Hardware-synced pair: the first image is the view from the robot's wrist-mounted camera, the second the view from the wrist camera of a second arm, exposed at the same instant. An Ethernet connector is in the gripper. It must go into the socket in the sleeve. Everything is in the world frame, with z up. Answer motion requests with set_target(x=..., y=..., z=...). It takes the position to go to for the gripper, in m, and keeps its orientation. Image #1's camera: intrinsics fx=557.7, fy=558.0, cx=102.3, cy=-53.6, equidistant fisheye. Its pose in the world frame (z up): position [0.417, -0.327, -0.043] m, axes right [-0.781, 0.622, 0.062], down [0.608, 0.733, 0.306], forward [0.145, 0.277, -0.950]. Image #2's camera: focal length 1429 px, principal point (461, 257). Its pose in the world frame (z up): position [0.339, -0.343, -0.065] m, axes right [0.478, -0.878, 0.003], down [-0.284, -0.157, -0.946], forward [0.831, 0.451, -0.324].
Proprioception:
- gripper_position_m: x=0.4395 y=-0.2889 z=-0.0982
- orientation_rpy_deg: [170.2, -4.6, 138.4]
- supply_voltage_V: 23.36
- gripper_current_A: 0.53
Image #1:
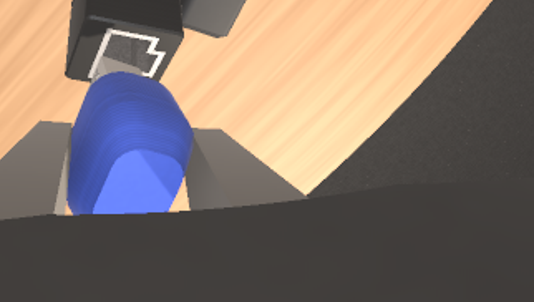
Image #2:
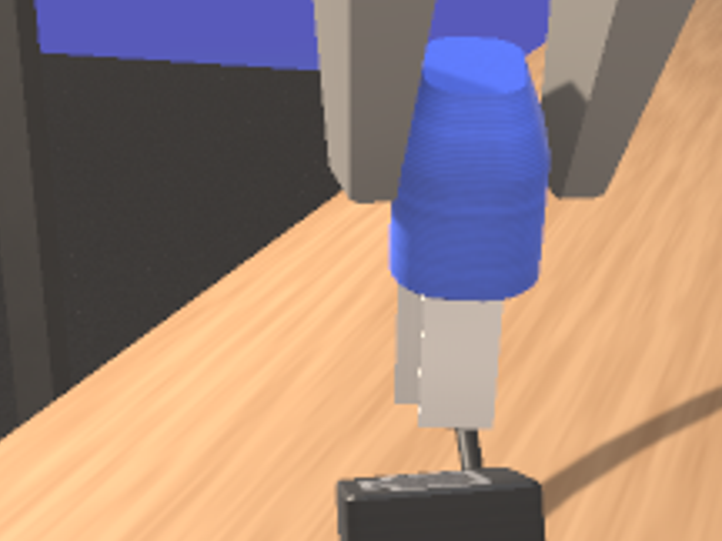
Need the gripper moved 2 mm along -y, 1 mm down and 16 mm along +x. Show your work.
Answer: Now at x=0.4395 y=-0.2889 z=-0.0982
Move by x=0.0160 y=-0.0020 z=-0.0010
x: 0.4395 + 0.0160 = 0.4555
y: -0.2889 - 0.0020 = -0.2909
z: -0.0982 - 0.0010 = -0.0992
Answer: set_target(x=0.4555, y=-0.2909, z=-0.0992)
